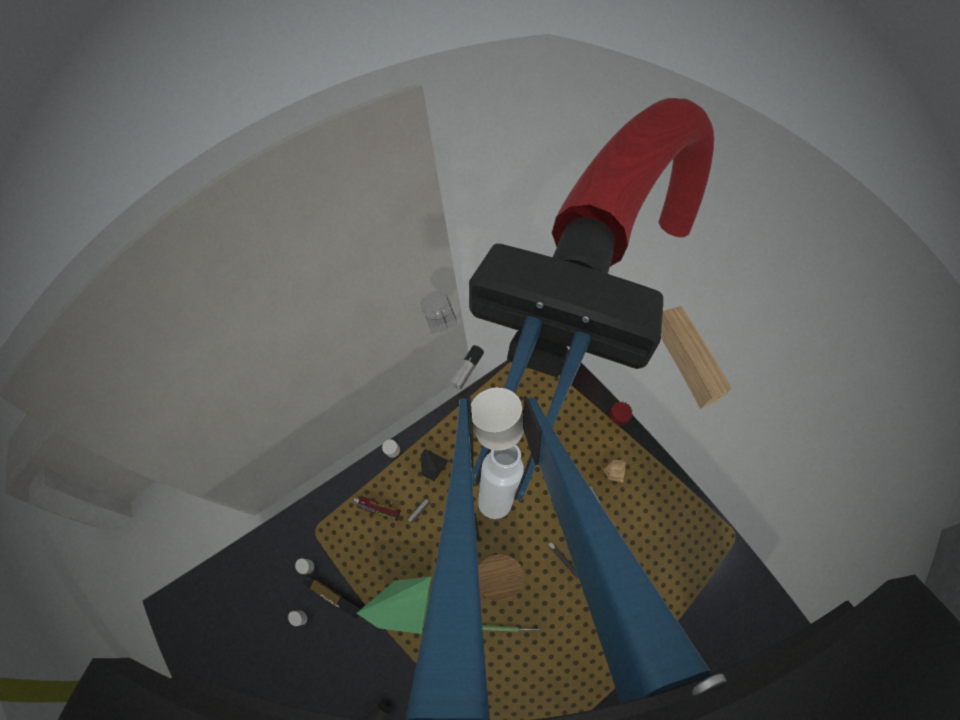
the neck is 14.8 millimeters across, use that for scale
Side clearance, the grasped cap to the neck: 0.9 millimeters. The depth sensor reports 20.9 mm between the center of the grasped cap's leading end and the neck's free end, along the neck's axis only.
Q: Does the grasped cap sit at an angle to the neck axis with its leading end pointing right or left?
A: right

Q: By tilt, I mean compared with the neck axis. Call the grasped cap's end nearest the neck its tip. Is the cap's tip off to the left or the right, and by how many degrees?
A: The right, 9.8°

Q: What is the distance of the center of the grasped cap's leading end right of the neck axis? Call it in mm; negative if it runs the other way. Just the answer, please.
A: -5

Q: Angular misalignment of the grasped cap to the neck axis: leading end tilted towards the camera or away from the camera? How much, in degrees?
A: away, 2.5°

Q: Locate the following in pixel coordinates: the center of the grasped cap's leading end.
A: (499, 429)

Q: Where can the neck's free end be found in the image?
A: (505, 453)

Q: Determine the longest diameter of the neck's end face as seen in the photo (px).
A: 30 px

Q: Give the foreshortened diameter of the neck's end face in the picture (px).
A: 27 px

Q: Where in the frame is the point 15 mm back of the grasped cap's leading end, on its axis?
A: (496, 411)

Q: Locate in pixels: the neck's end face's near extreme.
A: (503, 467)

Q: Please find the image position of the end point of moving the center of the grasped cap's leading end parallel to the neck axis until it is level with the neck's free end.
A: (496, 450)
